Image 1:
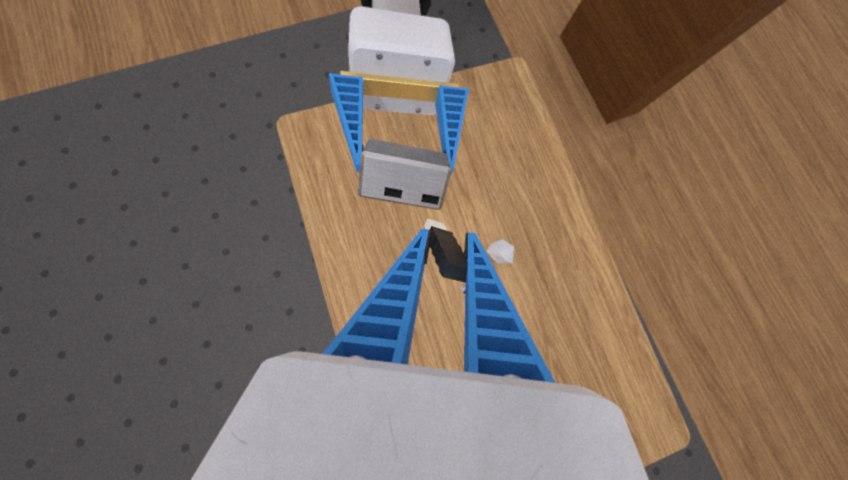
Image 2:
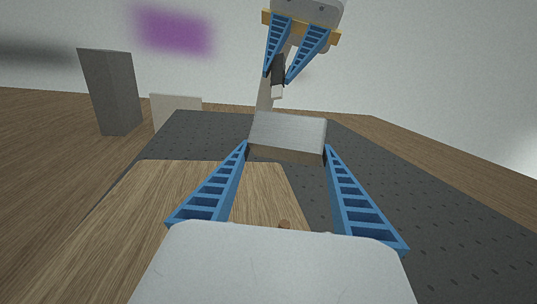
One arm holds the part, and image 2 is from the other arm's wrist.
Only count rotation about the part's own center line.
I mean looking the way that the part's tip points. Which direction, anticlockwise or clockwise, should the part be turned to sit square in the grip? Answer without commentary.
anticlockwise
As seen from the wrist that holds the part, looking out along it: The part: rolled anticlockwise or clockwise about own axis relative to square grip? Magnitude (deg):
clockwise, 22°
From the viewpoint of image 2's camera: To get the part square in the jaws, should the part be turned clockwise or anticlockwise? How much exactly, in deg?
clockwise, 22°
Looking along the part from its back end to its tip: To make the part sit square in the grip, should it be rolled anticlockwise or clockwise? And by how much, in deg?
anticlockwise, 22°
